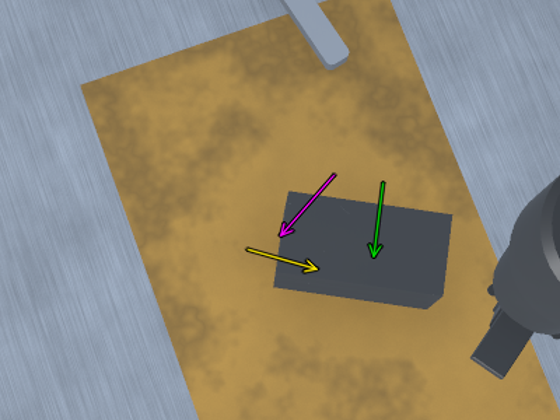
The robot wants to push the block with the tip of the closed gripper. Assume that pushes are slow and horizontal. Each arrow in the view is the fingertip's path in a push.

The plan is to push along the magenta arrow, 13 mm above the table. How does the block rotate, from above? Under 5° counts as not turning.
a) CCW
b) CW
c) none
a
